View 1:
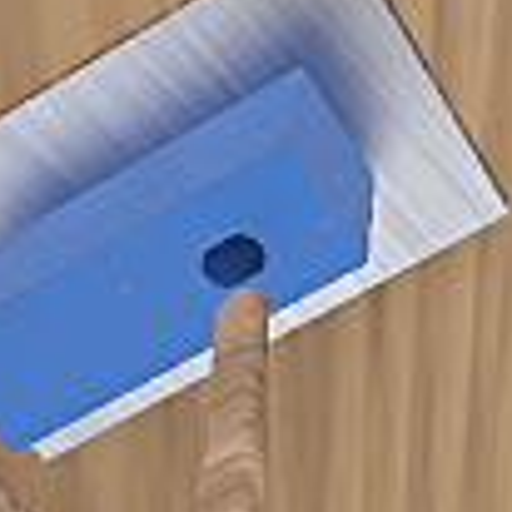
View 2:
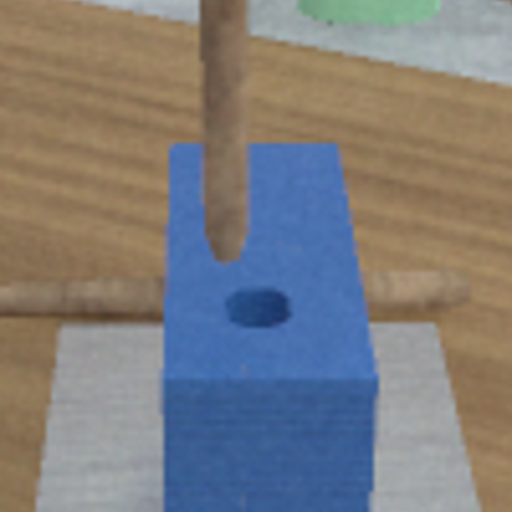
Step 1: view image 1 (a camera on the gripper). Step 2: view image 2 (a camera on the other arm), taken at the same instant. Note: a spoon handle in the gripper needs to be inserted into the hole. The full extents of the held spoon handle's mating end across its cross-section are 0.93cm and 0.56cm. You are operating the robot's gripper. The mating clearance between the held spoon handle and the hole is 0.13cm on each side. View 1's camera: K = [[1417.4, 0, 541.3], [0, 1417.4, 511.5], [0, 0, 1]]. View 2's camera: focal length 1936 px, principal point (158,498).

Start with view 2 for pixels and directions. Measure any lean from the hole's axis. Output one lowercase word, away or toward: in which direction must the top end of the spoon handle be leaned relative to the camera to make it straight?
away

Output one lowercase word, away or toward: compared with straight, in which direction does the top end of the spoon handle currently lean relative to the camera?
toward
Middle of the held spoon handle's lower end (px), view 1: (242,299)
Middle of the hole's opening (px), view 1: (233,261)
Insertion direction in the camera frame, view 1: [-0.06, -0.57, 0.82]
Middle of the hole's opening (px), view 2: (258,307)
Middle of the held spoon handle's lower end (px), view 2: (226,252)
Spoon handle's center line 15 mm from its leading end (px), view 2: (225,143)
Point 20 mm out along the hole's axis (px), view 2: (260,160)
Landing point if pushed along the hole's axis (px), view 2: (226,308)
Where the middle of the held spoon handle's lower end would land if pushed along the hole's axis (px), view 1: (247,279)

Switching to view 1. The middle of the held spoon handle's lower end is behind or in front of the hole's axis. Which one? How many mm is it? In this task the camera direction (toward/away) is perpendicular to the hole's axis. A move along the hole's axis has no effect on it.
2.7 mm behind

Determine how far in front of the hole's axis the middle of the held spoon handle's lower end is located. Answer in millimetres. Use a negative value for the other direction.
-2.7

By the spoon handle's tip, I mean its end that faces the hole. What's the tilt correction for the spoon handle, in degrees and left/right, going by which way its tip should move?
4° right

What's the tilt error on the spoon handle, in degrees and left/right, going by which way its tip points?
4° left
